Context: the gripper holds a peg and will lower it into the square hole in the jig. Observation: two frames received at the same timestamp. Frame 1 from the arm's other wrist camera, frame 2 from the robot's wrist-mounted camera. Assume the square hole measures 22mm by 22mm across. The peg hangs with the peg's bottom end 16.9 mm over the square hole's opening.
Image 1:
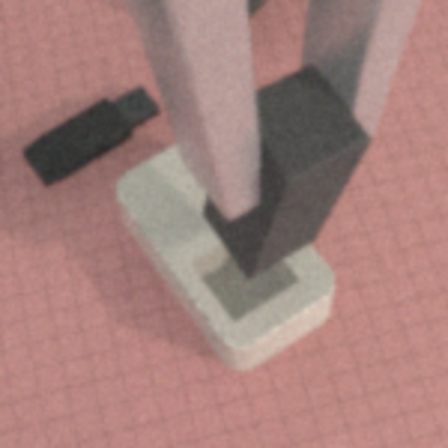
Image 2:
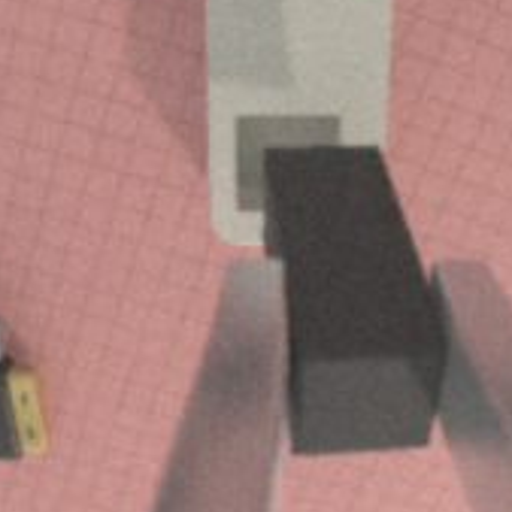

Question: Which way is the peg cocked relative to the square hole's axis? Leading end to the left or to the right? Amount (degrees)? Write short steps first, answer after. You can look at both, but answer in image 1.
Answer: Leading end at [258, 228]
50 mm back along its center line: [295, 134]
If it were straight, that would be at [258, 115]
The difference has a component of 36.8 px to the right
At about 4.77 px/mm, that's 36.8 / 4.77 = 7.7 mm
Its tail end leans asin(7.7 / 50) = 9° that way, so its leading end points to the left
Final answer: 9° left

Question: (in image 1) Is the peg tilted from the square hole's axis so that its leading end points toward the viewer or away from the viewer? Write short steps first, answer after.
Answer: Leading end at [258, 228]
50 mm back along its center line: [295, 134]
If it were straight, that would be at [258, 115]
The difference has a component of 17.7 px toward the viewer
At about 3.83 px/mm, that's 17.7 / 3.83 = 4.6 mm
Its tail end leans asin(4.6 / 50) = 5° that way, so its leading end points away from the viewer
Final answer: away

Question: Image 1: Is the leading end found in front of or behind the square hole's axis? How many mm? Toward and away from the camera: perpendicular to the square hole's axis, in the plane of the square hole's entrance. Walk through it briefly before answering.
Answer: Image 1: leading end at [258, 228], square hole at [244, 271]
Image 2: leading end at [318, 191], square hole at [287, 164]
Let g be the gap along the axis, d the offset away from image 1's camera, and s the offset to the right in image 1
s ≈ 3.8 mm
In image 1 it looks 11.0 mm out along the axis: 0.44 g + 0.9 d - 0.02 s = 11.0
In image 2 it looks 5.7 mm out along the axis: 0.38 g - 0.72 d + 0.58 s = 5.7
Solving: g = 16.9 mm, d = 4.1 mm
Final answer: 4.1 mm behind

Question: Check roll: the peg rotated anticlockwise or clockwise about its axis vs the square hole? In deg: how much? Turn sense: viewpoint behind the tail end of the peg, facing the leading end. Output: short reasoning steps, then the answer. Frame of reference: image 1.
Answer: Across its leading end, its midline runs from [237, 199] to [279, 259]
Matched to the square hole, that would run from [237, 199] to [279, 259]
So it's rolled about 0°
Final answer: 0°
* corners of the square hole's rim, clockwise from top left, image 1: [189, 262], [254, 223], [300, 280], [233, 322]
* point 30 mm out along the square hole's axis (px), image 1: [243, 217]
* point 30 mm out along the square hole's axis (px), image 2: [292, 227]
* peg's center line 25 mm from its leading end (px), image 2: [337, 272]
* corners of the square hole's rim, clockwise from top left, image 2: [234, 115], [341, 115], [337, 212], [235, 211]
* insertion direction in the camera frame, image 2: [0.00, -0.51, 0.86]
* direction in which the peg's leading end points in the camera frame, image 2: [-0.08, -0.64, 0.77]
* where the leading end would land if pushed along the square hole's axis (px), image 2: [313, 159]
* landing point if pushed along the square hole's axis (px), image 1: [258, 258]

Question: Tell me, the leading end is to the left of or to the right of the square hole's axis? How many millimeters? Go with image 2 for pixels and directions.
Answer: 5.5 mm right

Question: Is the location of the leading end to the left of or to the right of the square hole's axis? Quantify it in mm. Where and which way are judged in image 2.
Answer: 5.5 mm right
